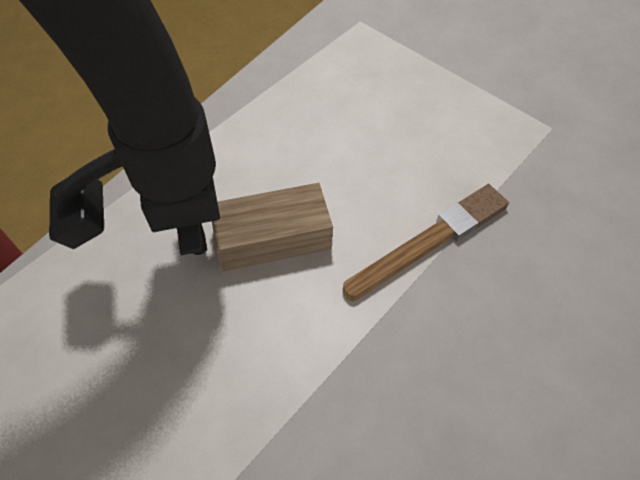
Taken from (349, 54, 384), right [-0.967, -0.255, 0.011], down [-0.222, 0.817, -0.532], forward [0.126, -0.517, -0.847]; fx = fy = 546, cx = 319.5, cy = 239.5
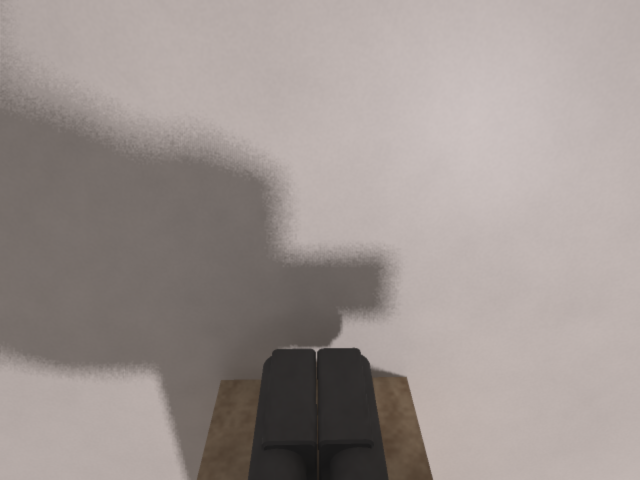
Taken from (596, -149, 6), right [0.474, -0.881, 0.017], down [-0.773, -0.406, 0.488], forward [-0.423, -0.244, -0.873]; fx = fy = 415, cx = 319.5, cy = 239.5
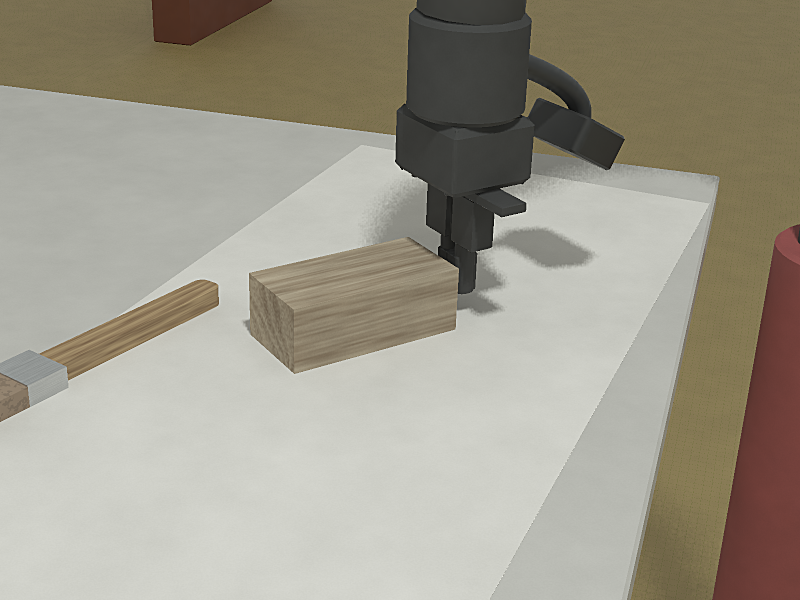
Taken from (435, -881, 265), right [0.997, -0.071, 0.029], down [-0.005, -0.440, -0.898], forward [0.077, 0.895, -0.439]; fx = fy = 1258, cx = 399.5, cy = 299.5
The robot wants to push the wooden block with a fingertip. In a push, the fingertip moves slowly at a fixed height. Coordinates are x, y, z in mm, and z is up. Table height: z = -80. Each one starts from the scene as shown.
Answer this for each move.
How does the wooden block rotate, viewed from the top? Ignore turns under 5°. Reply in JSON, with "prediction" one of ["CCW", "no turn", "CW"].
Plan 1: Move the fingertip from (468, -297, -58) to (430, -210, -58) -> {"prediction": "CW"}
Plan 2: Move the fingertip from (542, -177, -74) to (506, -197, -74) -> {"prediction": "no turn"}
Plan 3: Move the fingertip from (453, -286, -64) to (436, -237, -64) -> {"prediction": "CW"}
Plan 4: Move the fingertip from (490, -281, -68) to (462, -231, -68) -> {"prediction": "CW"}
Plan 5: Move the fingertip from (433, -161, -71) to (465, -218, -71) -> {"prediction": "no turn"}
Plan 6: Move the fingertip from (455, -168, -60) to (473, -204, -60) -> {"prediction": "CW"}
